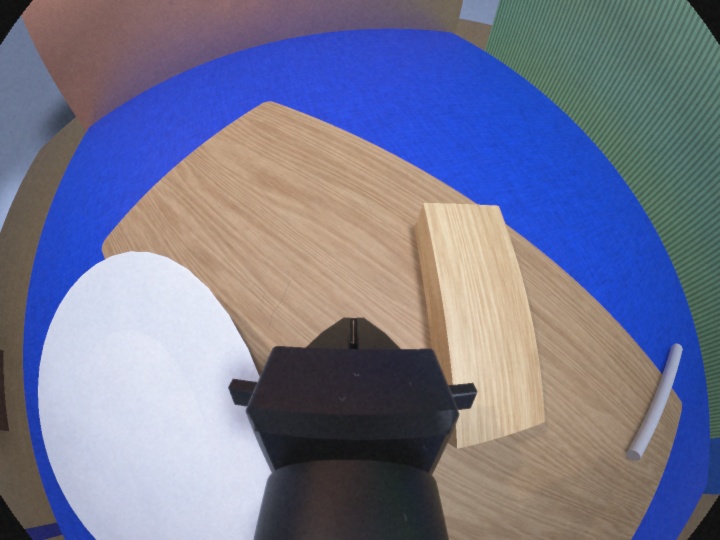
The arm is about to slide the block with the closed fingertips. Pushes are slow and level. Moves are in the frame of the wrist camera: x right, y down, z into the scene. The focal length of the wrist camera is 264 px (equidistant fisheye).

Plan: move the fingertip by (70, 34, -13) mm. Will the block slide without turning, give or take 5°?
No.

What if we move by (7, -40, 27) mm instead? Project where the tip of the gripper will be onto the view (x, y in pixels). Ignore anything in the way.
(366, 250)

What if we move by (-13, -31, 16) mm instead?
(331, 265)
